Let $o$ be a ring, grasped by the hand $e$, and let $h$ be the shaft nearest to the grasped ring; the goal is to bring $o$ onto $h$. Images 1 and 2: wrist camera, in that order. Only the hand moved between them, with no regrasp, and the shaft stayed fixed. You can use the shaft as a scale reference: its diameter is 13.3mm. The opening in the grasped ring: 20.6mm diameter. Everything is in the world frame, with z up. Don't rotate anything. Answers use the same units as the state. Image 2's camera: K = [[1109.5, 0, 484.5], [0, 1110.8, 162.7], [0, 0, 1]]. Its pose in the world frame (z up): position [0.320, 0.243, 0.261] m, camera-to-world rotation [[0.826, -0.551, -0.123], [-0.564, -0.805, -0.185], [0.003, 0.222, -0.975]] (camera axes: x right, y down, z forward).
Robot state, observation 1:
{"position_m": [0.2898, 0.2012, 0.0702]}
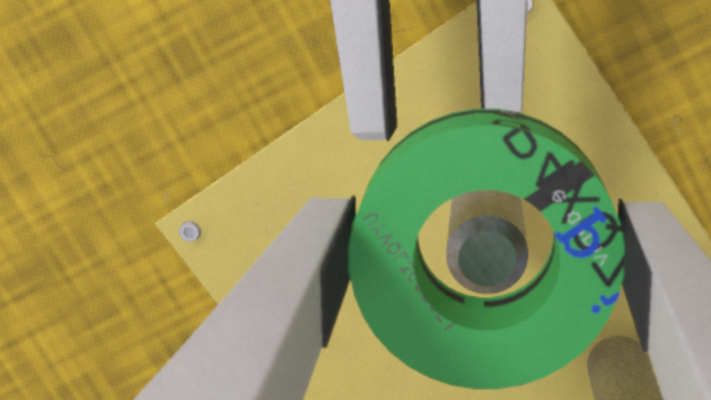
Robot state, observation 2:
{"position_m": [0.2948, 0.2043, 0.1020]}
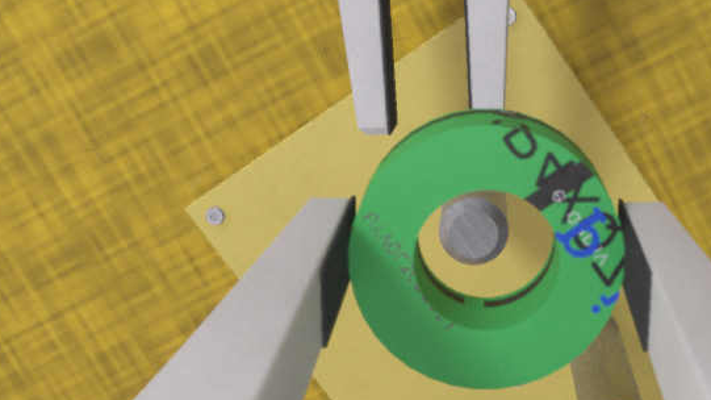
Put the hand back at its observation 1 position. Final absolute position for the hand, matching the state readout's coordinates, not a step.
[0.2898, 0.2012, 0.0702]
